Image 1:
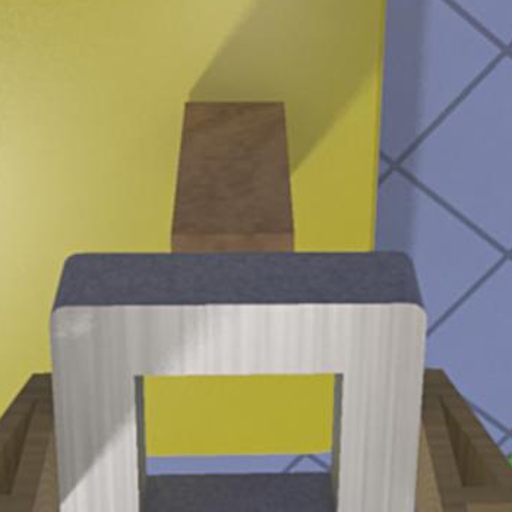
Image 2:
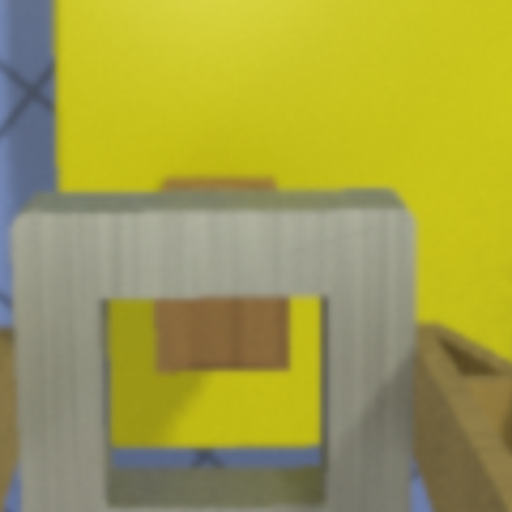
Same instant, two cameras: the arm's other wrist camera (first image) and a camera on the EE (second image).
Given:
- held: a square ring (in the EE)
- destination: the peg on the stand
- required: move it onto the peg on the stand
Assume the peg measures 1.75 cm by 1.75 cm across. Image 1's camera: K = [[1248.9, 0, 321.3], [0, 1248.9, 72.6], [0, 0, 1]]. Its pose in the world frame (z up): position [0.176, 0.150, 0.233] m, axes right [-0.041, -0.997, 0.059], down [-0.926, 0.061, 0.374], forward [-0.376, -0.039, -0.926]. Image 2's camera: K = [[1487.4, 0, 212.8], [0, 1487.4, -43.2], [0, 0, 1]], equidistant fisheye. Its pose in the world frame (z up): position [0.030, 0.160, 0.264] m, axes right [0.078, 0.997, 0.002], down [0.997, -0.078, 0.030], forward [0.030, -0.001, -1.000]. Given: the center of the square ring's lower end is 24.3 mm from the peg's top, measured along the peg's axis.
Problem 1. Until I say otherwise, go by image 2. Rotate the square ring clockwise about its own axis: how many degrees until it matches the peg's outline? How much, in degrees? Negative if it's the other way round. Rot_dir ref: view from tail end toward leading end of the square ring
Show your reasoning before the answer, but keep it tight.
Across its leading end, its midline runs from (30, 370) to (400, 367)
Matched to the peg, that would run from (30, 370) to (400, 367)
So it's rolled about 0°
Final answer: 0
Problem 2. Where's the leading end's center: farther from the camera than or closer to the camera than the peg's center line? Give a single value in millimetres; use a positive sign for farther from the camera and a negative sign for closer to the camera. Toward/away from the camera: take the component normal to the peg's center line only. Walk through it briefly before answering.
Image 2: leading end at (215, 370), peg at (222, 311)
Image 1: leading end at (239, 396), peg at (232, 294)
Let g be the gap along the axis, d the offset away from image 2's camera, and s the offset to the right in image 2
s ≈ -1.0 mm
In image 2 it looks 6.7 mm out along the axis: 0.26 g + 0.96 d + 0.01 s = 6.7
In image 1 it looks 12.5 mm out along the axis: 0.53 g - 0.85 d + 0.02 s = 12.5
Solving: g = 24.3 mm, d = 0.4 mm
Final answer: 0.4
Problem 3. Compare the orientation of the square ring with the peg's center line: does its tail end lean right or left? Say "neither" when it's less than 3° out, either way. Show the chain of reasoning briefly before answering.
Leading end at (215, 370)
10 mm back along its center line: (215, 399)
If it were straight, that would be at (215, 399)
The difference has a component of 0.1 px right
At about 9.51 px/mm, that's 0.1 / 9.51 = 0.0 mm
Its tail end leans asin(0.0 / 10) = 0° that way
Final answer: neither
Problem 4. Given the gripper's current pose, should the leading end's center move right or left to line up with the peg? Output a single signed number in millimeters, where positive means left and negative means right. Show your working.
Leading end at (215, 370), peg at (222, 311)
Gap along the axis ≈ 24.3 mm
Pushed straight on, it lands at (214, 313)
Its miss has a component of 7.9 px left
Scale that way ≈ 7.84 px/mm
Offset = 7.9 / 7.84 = 1.0 mm
Final answer: -1.0
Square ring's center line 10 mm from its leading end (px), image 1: (239, 448)
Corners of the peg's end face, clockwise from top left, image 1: (182, 251), (283, 250), (281, 335), (183, 336)
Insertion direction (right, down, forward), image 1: [-0.06, -0.37, 0.93]
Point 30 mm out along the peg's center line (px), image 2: (224, 383)
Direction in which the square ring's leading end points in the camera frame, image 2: [0.00, -0.03, 1.00]
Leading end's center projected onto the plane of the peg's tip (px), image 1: (239, 292)
